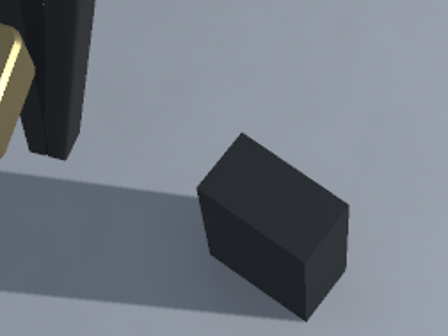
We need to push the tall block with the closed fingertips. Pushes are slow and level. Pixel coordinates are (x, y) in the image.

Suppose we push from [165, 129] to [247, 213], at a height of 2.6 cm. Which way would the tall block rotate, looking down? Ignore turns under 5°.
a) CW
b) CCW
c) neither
c
